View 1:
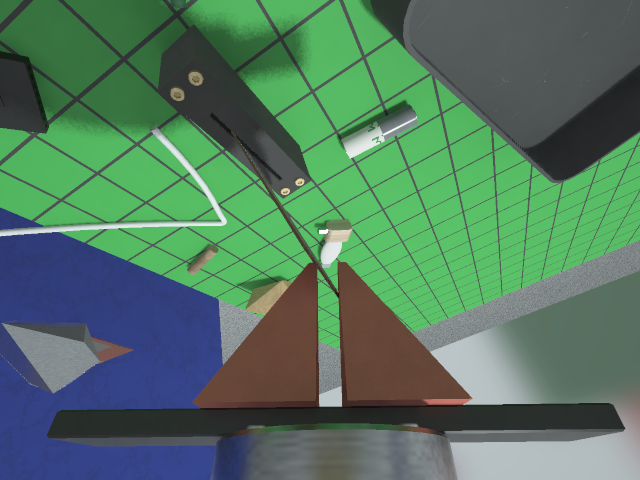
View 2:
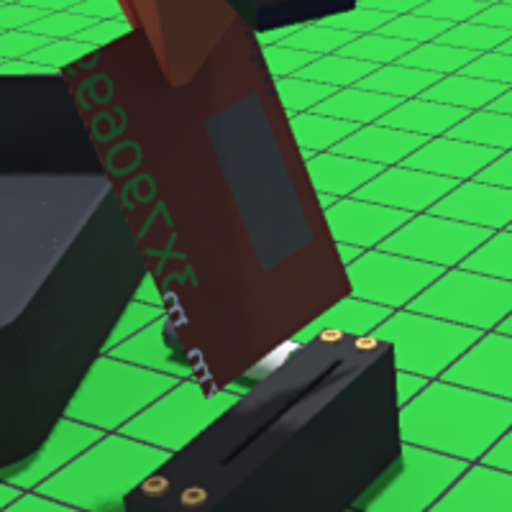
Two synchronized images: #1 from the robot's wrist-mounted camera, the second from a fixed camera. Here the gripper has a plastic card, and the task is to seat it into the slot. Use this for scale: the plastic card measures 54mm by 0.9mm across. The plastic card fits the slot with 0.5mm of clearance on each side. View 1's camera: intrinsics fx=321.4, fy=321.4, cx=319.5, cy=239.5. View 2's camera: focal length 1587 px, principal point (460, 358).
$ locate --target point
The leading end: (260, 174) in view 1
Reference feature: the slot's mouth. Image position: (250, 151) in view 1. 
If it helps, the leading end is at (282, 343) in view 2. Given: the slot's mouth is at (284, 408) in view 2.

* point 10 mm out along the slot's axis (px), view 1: (252, 163)
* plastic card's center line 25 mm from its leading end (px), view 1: (276, 199)
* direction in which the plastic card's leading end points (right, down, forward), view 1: [-0.42, -0.59, 0.69]
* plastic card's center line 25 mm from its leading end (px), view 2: (246, 255)
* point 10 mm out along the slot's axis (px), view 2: (280, 374)
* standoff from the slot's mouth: 16.6 mm
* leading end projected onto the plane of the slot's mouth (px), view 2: (289, 400)
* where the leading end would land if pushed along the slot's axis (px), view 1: (256, 154)
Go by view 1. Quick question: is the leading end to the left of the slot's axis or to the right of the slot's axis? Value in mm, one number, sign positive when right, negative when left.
3.1
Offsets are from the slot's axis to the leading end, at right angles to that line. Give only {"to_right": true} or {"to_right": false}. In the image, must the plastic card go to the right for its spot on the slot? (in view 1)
{"to_right": false}
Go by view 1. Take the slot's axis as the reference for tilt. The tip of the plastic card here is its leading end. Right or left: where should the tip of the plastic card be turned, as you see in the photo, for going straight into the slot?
right
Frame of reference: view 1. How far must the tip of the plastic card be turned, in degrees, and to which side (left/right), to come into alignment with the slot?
11 degrees, right
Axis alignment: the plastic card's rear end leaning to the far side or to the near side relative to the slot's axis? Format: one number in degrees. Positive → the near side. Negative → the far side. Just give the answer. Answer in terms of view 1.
12
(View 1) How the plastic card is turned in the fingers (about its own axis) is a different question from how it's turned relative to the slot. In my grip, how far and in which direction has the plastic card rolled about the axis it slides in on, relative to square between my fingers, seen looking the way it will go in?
22° counterclockwise
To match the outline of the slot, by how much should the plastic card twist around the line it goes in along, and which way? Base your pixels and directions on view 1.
Anticlockwise, 12°.
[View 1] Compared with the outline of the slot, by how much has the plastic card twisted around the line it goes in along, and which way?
Clockwise, 12°.
